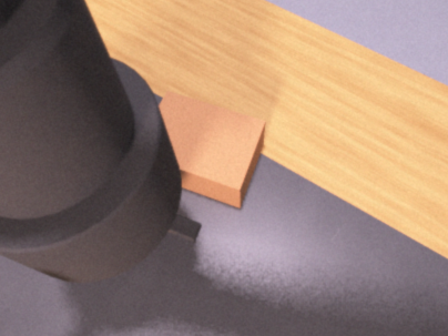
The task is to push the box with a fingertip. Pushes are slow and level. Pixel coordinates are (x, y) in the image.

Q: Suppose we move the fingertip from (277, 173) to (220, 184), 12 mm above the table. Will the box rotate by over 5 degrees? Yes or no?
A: Yes
